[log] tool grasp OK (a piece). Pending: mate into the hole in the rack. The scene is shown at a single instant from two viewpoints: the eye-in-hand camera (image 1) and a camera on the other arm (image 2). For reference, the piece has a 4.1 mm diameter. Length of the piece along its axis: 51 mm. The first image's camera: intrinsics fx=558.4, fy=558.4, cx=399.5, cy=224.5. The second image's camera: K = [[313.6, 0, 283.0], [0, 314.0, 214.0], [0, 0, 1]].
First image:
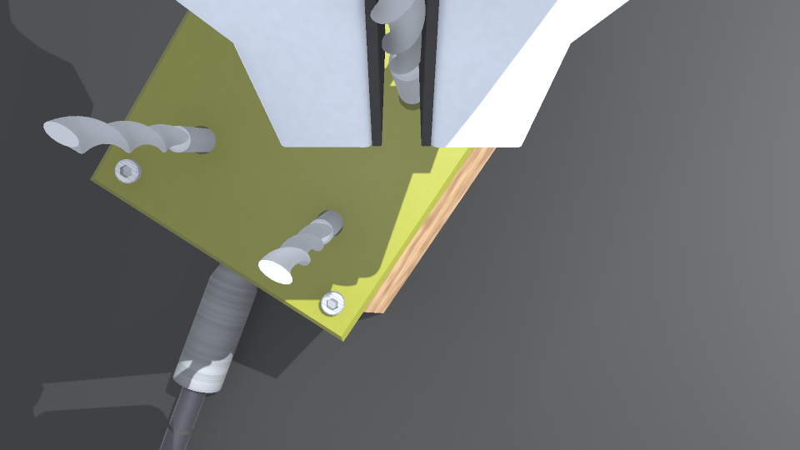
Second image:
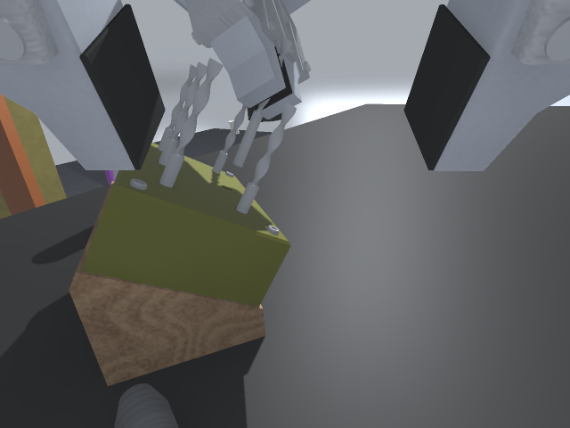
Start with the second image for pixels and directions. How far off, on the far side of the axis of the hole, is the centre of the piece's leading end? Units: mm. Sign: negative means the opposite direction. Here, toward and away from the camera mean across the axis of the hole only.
0
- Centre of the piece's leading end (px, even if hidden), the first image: (412, 90)
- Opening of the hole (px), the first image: (412, 95)
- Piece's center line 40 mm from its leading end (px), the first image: (399, 21)
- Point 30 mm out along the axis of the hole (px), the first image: (412, 71)
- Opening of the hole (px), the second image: (226, 188)
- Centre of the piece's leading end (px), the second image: (237, 166)
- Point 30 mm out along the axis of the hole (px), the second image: (257, 120)
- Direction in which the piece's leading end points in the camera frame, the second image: [-0.40, 0.89, 0.20]
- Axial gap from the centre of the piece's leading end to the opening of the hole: 10 mm
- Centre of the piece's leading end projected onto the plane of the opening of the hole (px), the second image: (226, 188)
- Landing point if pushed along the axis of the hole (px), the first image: (412, 96)
